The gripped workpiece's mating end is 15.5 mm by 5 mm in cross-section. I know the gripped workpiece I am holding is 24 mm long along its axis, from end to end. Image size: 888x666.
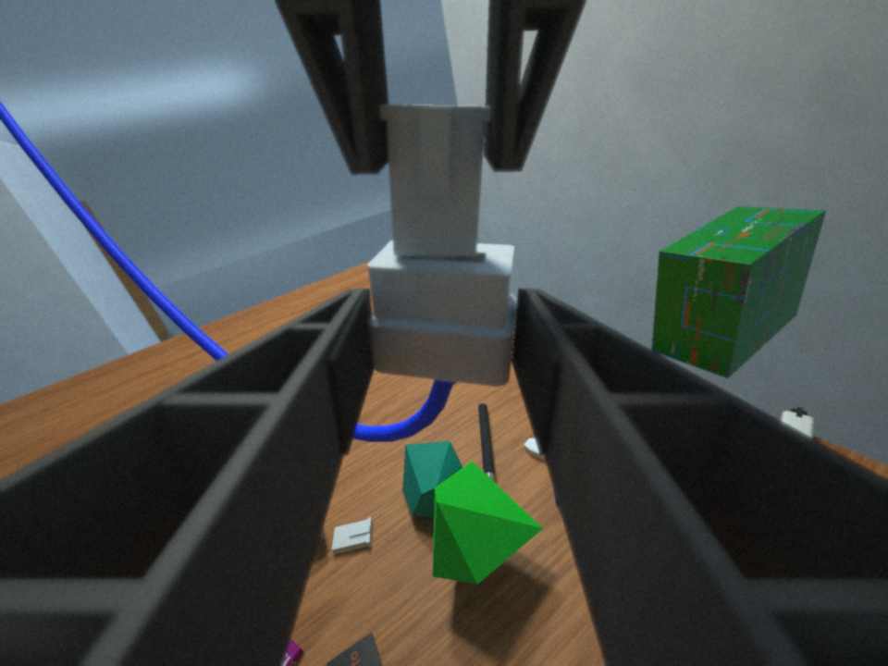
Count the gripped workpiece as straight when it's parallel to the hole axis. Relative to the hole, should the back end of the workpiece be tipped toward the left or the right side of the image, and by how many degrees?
Toward the left side, 2 degrees
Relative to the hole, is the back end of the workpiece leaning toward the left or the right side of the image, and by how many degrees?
Toward the right side, 2 degrees
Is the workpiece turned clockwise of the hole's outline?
No.
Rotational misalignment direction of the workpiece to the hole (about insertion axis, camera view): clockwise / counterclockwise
counterclockwise
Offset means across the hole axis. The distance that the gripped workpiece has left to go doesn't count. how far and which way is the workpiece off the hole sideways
1.7 mm left
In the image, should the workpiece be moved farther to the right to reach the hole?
Yes
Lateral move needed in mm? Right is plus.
1.7 mm
